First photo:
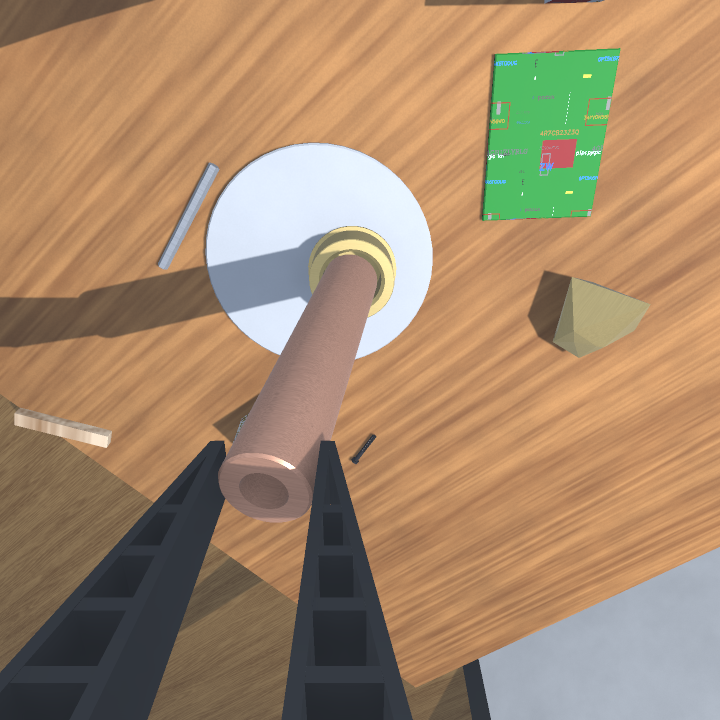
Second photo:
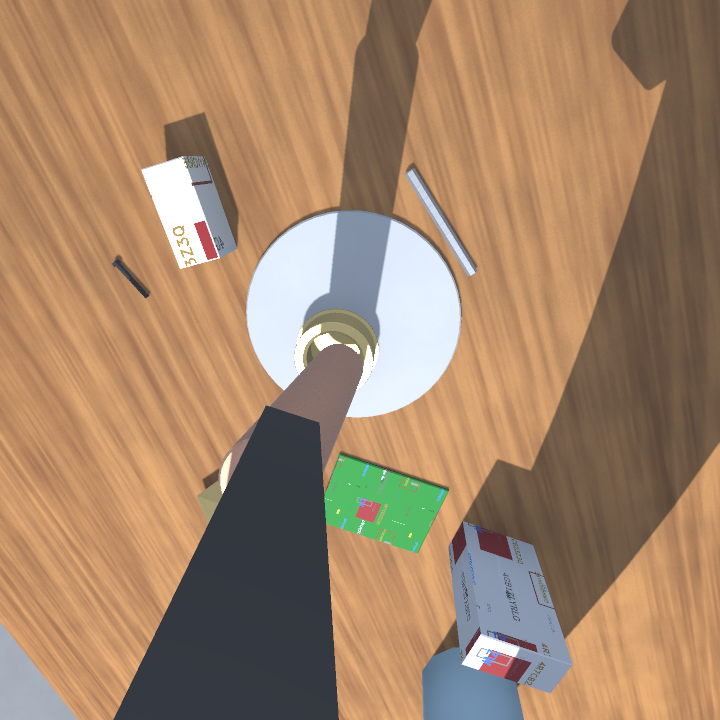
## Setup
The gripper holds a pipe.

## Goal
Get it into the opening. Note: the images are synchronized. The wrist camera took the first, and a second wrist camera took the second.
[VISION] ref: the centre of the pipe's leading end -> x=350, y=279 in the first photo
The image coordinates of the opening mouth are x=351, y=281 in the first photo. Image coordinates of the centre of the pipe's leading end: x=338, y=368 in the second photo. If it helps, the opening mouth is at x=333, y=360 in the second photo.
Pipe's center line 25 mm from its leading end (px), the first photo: x=341, y=302
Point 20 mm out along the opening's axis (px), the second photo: x=328, y=374
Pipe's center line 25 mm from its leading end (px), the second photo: x=331, y=379
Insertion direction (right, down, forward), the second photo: [0.08, -0.37, 0.92]
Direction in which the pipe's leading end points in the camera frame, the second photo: [0.10, -0.21, 0.97]
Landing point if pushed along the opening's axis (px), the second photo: x=340, y=362
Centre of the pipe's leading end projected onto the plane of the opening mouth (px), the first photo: x=351, y=274
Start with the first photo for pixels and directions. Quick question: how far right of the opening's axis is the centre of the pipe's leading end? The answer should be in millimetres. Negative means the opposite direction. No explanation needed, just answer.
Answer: -0.5
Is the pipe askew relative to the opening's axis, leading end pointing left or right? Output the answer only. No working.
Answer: Right
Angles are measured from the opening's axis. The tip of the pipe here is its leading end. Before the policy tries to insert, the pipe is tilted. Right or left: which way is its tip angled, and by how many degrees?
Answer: Right, 9 degrees
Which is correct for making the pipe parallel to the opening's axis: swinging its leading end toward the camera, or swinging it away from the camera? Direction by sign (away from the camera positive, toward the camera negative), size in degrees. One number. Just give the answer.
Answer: +5
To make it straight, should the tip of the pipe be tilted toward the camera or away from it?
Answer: The tip should be tilted 5° away from the camera.
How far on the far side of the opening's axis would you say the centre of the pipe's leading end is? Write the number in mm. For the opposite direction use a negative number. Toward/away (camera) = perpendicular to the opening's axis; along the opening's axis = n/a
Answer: -3.9
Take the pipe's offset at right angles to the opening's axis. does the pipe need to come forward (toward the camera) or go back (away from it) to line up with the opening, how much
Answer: back, 3.9 mm
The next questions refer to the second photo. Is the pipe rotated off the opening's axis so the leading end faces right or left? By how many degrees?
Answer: Right, 4°
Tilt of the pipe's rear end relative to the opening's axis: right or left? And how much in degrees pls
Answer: Left, 4°
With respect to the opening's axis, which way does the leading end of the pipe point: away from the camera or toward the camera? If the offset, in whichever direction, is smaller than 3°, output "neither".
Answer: Away
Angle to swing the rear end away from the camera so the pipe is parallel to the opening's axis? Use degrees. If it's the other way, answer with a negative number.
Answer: +9
